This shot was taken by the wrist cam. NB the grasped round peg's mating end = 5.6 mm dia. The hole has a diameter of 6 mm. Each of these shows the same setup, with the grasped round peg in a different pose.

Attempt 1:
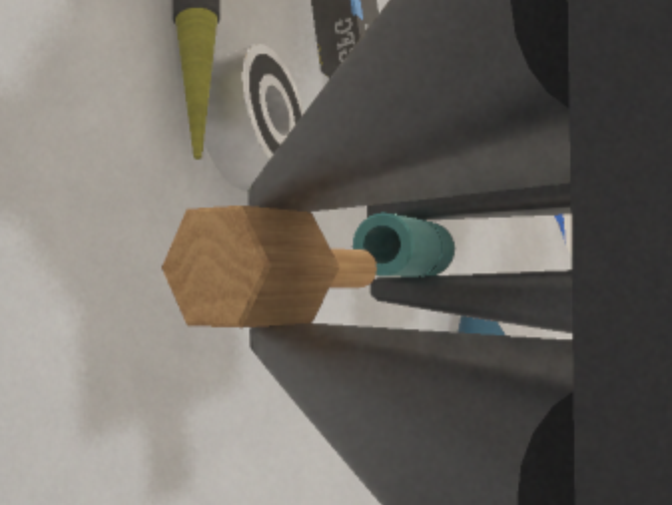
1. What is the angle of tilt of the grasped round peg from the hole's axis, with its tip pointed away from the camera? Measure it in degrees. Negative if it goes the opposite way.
-8

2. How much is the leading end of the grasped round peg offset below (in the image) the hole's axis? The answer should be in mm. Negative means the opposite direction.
4

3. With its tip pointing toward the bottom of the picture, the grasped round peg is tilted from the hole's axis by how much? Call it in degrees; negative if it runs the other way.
-1

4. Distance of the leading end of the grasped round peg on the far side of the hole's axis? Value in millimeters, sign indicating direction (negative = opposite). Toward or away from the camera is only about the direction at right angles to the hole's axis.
0

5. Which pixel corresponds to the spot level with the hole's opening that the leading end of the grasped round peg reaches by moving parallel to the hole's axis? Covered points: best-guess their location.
(380, 269)

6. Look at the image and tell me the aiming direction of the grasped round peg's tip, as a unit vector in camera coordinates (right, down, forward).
[0.62, 0.01, 0.78]

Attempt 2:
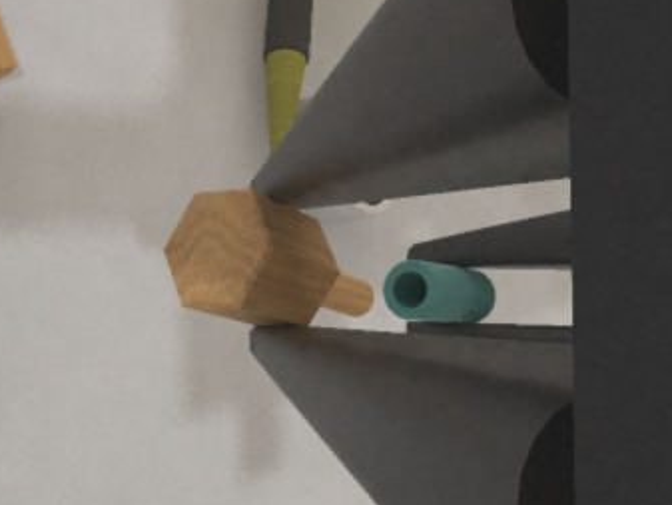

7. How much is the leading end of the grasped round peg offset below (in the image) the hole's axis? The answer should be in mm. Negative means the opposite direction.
2

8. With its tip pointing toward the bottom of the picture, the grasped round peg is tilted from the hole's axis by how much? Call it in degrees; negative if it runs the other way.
7

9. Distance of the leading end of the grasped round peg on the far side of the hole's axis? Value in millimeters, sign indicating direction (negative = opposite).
0

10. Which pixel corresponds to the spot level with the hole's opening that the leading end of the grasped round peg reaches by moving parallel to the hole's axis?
(410, 302)

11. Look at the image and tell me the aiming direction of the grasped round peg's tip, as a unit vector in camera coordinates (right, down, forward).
[0.61, 0.20, 0.77]

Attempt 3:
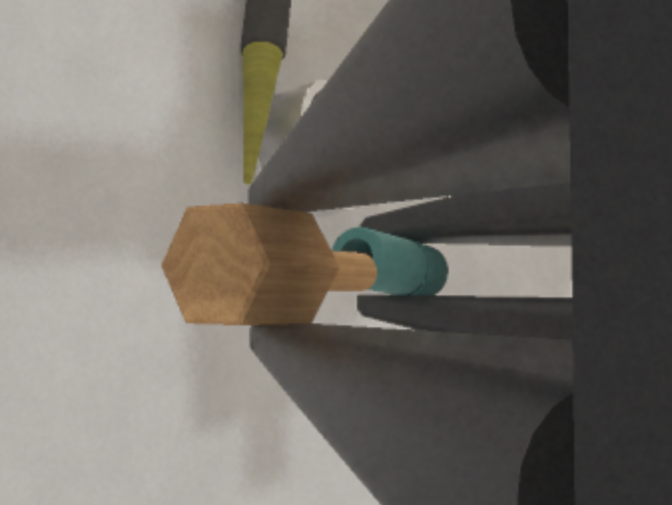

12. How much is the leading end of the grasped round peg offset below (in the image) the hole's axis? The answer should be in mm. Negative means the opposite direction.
2

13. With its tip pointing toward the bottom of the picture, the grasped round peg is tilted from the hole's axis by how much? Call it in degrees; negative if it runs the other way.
-4

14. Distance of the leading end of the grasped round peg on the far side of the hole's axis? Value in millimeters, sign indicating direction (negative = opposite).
-8

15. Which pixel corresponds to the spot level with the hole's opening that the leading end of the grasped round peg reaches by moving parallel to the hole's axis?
(394, 279)

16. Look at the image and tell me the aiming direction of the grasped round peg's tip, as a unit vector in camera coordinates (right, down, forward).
[0.63, 0.04, 0.78]

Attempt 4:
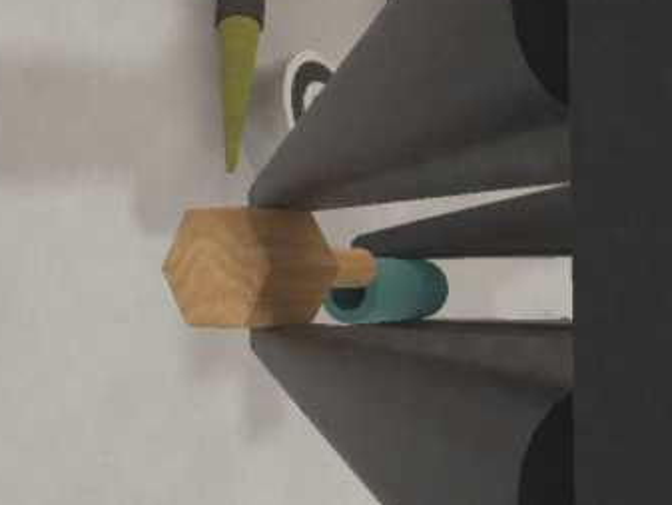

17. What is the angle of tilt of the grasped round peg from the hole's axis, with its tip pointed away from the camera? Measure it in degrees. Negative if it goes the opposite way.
0

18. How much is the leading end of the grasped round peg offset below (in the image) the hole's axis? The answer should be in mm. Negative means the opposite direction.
-3

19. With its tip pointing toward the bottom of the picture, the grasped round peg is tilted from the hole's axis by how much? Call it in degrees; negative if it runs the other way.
0

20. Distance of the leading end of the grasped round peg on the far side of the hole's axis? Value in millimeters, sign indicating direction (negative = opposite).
-2

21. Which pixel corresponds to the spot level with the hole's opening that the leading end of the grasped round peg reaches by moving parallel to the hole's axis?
(359, 267)

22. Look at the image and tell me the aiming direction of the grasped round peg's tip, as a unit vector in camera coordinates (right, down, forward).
[0.62, 0.01, 0.78]

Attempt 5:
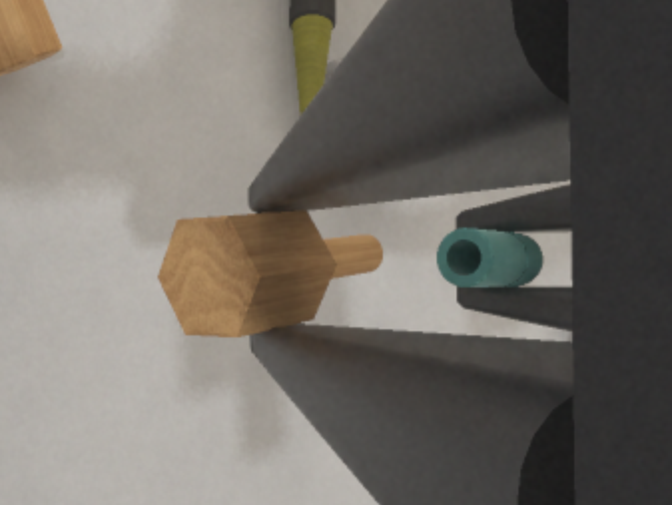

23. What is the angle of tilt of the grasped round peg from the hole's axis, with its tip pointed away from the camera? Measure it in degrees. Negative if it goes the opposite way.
-4

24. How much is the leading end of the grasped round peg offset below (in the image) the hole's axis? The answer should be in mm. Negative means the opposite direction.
0

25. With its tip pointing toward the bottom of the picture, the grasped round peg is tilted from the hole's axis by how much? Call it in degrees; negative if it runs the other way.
-6

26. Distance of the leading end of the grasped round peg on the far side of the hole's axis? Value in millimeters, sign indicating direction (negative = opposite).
4

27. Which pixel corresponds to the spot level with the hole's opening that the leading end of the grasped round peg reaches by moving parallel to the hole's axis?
(441, 256)

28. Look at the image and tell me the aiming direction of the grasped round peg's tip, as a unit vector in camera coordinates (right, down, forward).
[0.67, -0.08, 0.73]

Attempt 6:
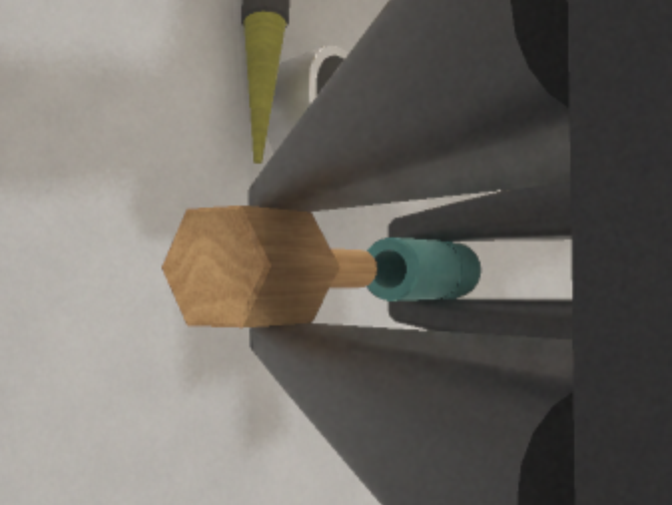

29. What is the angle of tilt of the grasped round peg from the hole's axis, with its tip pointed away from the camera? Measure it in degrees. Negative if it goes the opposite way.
0

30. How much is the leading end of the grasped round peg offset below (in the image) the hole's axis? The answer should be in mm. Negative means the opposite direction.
0

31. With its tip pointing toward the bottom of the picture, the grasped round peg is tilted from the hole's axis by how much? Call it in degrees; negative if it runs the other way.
0

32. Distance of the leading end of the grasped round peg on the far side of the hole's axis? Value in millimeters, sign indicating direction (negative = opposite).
0

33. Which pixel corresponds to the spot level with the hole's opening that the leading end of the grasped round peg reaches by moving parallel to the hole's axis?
(388, 269)

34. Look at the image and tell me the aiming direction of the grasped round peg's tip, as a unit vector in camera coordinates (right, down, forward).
[0.62, 0.01, 0.78]

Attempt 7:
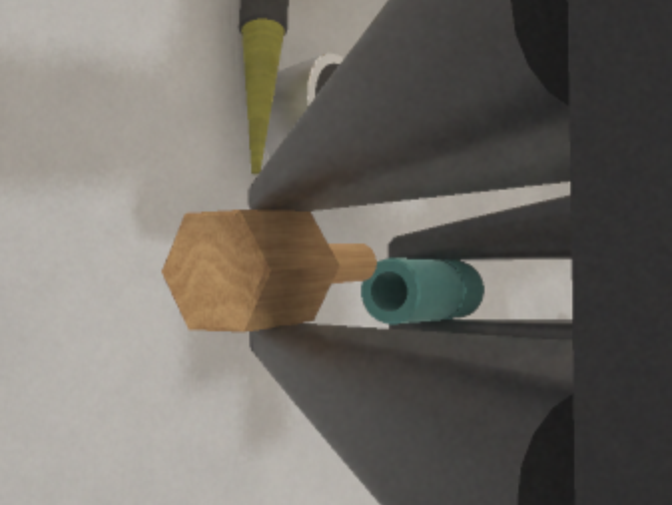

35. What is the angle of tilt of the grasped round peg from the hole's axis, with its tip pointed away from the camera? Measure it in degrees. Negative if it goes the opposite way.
0

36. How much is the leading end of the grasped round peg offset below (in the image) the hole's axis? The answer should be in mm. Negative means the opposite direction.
-4

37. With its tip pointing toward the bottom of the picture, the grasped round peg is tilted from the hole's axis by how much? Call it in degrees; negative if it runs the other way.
-2

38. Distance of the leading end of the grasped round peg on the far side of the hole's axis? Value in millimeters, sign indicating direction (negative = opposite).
2

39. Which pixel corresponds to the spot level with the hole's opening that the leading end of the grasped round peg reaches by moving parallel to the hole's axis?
(377, 262)

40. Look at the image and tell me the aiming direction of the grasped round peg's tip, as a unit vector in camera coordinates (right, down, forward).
[0.63, -0.03, 0.78]

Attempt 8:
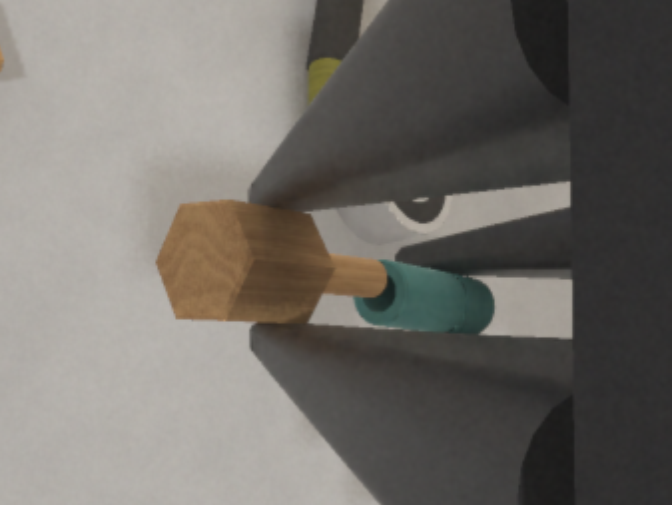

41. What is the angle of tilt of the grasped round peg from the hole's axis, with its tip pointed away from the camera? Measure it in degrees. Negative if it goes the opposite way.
3

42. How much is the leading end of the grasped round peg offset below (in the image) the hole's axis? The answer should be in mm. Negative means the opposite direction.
-2

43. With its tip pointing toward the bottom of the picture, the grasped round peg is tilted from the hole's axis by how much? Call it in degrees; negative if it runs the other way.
-3

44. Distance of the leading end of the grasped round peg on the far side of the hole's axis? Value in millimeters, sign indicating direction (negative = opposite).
-1

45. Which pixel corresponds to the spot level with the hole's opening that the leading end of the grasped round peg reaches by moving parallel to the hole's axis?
(384, 280)

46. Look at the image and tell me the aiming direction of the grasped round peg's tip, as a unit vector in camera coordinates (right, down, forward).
[0.70, 0.07, 0.71]
